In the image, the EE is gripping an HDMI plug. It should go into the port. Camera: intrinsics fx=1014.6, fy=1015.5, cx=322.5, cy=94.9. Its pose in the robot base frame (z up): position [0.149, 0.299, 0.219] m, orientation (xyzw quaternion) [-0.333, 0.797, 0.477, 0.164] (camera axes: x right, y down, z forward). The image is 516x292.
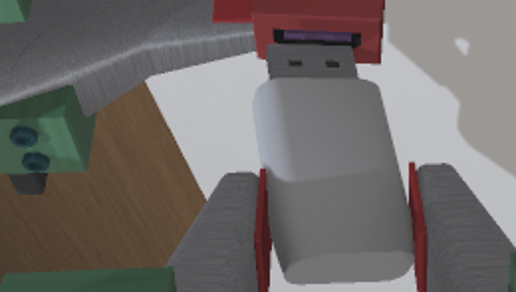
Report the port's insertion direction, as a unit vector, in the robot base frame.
[0.45, 0.24, -0.86]
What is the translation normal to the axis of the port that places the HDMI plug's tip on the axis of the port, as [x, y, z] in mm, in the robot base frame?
[-0.7, -1.5, -0.8]
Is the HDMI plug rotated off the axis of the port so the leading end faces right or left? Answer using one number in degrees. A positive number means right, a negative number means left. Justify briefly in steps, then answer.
Leading end at [307, 52]
30 mm back along its center line: [337, 207]
If it were straight, that would be at [287, 209]
The difference has a component of 49.9 px right
At about 6.81 px/mm, that's 49.9 / 6.81 = 7.3 mm
Its back end leans asin(7.3 / 30) = 14° that way, so its leading end points left
Answer: -14
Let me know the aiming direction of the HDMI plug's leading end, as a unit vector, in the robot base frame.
[0.62, 0.33, -0.71]
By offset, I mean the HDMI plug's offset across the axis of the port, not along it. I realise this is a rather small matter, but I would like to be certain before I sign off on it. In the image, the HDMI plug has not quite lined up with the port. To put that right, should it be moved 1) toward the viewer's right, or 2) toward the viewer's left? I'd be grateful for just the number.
1
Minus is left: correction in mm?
1.4 mm
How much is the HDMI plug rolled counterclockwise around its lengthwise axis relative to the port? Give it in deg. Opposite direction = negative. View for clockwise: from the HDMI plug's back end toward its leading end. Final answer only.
-15
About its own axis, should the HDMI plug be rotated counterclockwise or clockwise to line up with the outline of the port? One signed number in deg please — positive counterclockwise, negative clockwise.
15
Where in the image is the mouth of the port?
[317, 40]
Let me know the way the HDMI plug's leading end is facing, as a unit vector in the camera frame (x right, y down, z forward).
[-0.16, -0.78, 0.60]
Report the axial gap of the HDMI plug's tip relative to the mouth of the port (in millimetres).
1.8 mm
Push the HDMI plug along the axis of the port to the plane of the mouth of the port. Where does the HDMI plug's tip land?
[308, 44]
